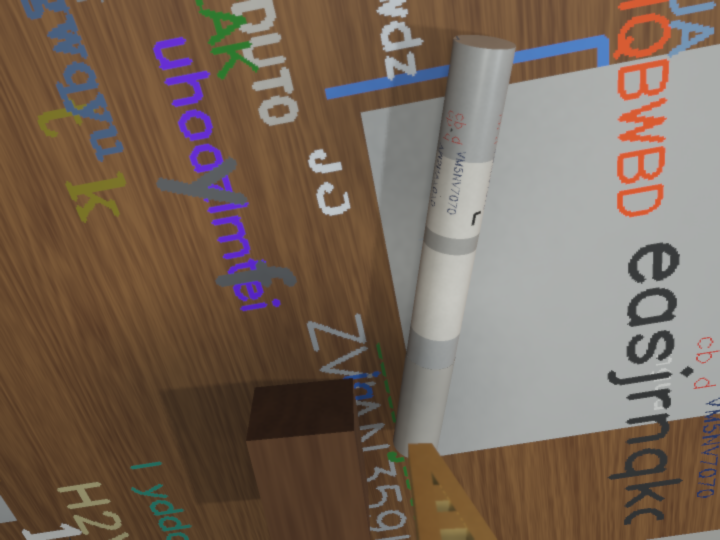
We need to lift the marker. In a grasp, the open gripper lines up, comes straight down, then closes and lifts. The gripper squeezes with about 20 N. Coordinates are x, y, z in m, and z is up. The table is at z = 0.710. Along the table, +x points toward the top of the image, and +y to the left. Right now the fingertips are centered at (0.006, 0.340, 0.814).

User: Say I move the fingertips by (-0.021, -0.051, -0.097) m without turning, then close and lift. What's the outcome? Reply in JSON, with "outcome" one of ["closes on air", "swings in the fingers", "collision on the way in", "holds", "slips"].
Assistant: {"outcome": "holds"}

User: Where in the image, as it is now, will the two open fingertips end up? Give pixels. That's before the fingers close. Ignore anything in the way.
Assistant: (319, 275) and (544, 264)

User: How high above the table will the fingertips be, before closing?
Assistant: 0.007 m
